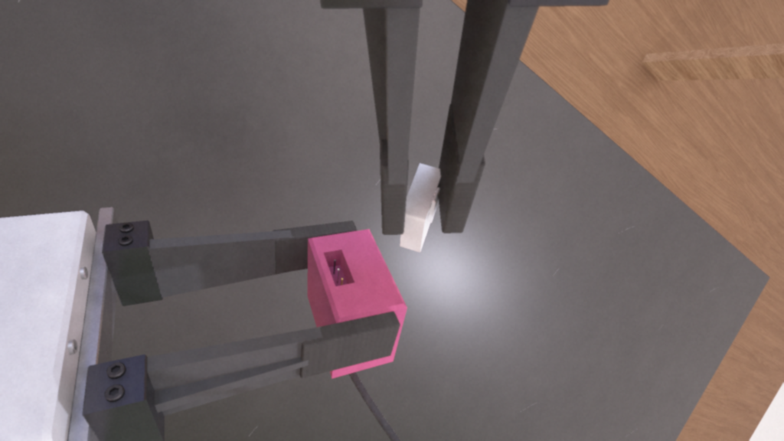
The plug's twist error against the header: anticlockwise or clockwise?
The twist error is clockwise.
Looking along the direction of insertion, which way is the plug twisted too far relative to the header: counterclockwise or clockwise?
clockwise
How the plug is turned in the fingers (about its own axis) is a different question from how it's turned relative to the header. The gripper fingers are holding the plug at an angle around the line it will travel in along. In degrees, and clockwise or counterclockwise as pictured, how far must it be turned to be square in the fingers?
20.9 degrees, counterclockwise
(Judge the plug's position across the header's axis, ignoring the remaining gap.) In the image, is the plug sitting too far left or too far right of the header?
Right
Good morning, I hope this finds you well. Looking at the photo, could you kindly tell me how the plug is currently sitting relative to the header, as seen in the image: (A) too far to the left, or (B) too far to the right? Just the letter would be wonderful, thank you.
B
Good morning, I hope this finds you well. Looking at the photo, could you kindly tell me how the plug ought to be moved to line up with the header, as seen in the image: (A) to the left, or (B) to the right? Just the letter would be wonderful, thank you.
A
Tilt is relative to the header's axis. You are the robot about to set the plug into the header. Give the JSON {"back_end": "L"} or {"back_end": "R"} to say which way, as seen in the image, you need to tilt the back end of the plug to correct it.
{"back_end": "R"}
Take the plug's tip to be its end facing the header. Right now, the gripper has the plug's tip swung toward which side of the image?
Right
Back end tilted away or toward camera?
toward
